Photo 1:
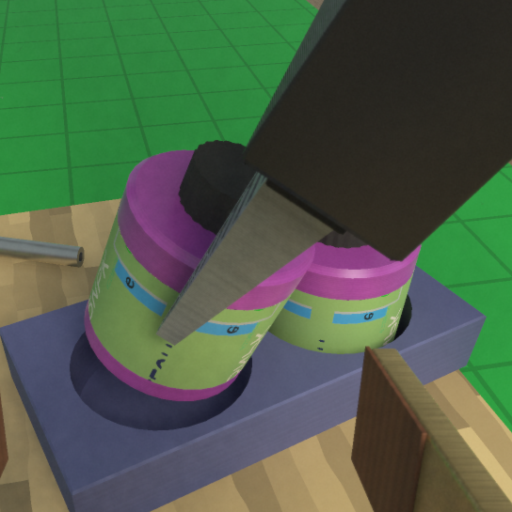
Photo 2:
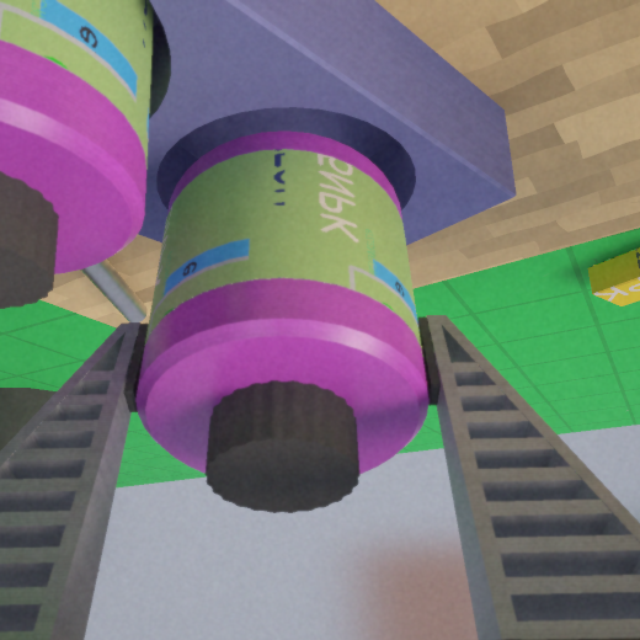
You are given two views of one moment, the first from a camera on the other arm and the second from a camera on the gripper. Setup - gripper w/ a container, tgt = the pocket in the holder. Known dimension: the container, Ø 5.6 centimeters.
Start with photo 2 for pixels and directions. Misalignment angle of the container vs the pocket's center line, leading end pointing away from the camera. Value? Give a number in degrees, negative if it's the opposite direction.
20

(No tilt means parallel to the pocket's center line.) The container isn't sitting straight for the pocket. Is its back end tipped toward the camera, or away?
Toward

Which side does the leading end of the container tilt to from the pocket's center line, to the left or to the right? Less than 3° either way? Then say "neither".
neither

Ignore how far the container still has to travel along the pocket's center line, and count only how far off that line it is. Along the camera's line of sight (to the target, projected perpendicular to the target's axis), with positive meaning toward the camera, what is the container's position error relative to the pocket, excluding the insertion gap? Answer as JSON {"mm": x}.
{"mm": 1}
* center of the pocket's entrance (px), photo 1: (161,358)
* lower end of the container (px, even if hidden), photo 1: (164,335)
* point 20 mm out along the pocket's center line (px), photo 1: (159,315)
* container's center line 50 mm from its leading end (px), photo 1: (218,223)
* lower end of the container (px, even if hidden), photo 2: (285,228)
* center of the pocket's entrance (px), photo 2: (287,192)
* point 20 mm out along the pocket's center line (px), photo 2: (289,265)
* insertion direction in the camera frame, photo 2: [-0.03, -0.95, 0.30]
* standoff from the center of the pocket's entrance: 11 mm
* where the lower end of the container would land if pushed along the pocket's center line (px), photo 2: (284,189)
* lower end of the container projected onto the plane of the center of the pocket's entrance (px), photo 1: (165,357)
